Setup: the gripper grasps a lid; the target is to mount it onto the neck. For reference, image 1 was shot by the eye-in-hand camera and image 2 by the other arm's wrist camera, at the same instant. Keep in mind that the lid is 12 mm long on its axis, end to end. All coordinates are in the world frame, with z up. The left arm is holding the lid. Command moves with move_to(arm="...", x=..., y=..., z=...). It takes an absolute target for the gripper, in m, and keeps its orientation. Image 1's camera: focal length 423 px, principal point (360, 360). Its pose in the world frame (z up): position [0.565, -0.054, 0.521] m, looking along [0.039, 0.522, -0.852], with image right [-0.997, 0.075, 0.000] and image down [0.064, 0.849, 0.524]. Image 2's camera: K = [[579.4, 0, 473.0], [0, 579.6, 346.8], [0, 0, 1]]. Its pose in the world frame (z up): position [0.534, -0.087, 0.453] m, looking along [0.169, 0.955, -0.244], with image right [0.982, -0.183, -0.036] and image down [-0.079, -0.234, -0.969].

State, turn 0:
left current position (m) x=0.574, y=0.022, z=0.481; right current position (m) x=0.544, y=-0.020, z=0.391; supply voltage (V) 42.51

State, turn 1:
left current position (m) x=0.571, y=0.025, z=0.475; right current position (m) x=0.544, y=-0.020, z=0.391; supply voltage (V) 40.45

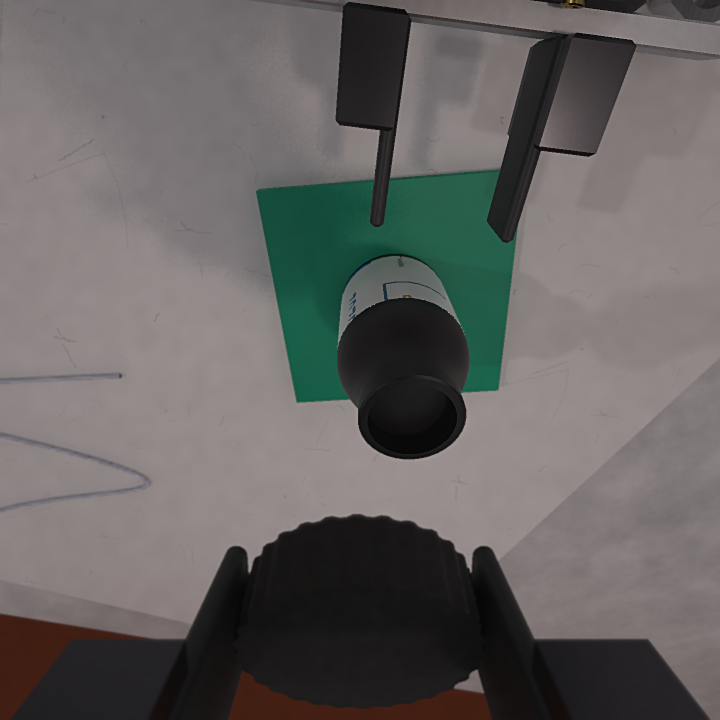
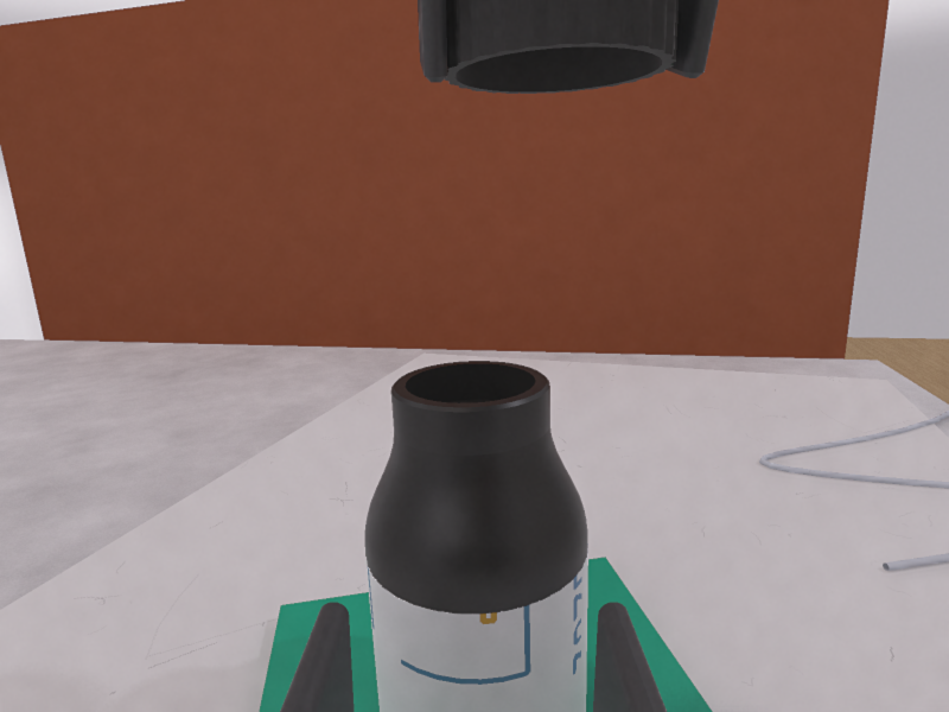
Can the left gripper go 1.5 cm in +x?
move_to(arm="left", x=0.586, y=0.025, z=0.475)
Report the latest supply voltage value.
40.45 V
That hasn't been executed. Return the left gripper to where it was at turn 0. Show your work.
Now at x=0.571, y=0.025, z=0.475
Move by x=0.003, y=-0.003, z=0.006
x: 0.571 + 0.003 = 0.574
y: 0.025 - 0.003 = 0.022
z: 0.475 + 0.006 = 0.481
Final answer: move_to(arm="left", x=0.574, y=0.022, z=0.481)
